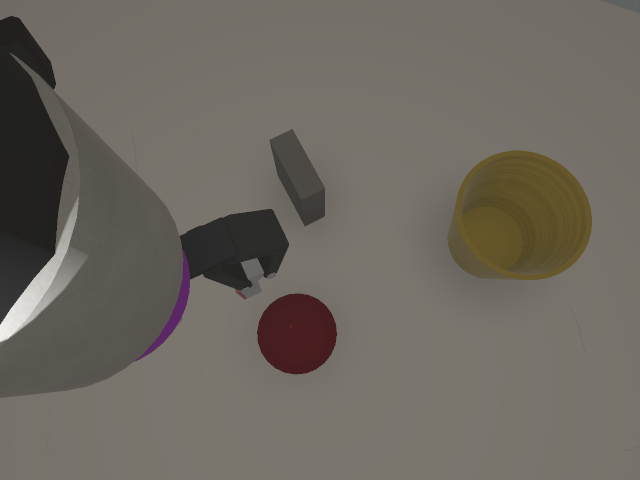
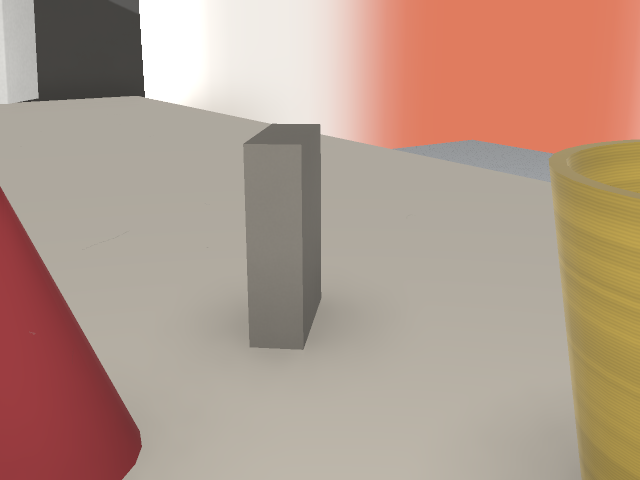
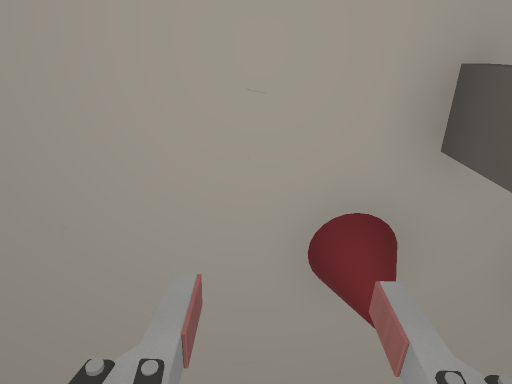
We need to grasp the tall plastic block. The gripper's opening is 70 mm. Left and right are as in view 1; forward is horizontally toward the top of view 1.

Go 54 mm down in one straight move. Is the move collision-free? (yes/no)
yes
